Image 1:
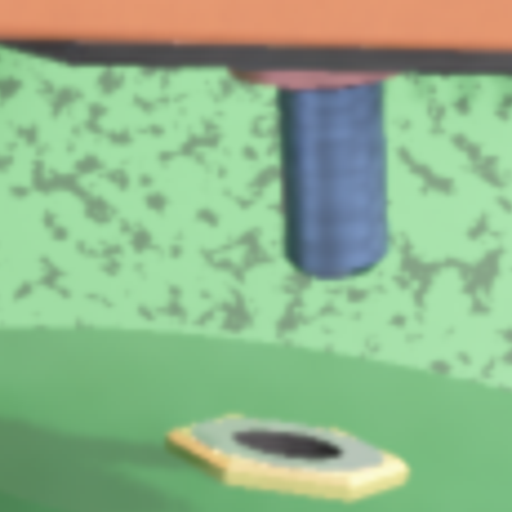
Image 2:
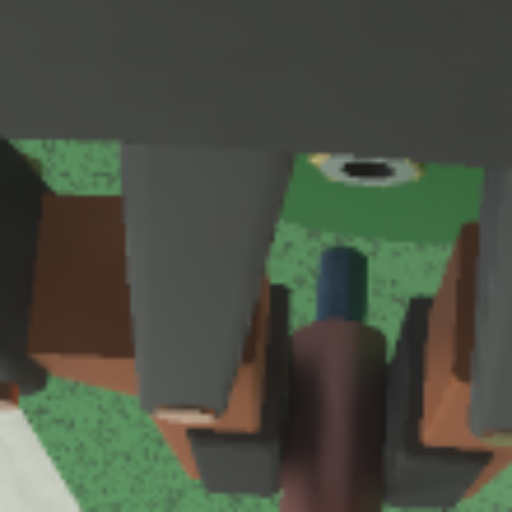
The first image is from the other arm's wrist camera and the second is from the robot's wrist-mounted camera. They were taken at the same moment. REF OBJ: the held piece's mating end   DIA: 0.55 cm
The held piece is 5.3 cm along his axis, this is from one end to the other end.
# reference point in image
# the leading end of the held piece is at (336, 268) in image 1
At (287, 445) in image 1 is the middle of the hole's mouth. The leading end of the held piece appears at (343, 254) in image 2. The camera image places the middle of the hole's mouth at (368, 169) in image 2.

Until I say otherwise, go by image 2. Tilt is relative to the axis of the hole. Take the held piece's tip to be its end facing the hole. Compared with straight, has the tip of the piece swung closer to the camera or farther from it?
farther
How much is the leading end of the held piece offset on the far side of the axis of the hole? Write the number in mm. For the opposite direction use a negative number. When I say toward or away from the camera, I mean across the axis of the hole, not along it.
-0.5
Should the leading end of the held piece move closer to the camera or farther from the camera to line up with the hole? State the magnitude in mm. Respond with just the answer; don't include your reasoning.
0.5 mm farther
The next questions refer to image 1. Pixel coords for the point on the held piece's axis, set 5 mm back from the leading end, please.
(333, 176)
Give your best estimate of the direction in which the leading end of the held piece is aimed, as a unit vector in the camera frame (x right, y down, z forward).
[0.10, 0.89, 0.44]
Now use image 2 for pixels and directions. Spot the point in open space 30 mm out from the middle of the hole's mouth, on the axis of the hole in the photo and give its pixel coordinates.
(350, 432)
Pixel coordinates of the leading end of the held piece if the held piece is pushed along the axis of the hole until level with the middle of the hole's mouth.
(349, 166)
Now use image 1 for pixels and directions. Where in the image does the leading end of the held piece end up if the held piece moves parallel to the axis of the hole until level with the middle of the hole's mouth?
(305, 456)
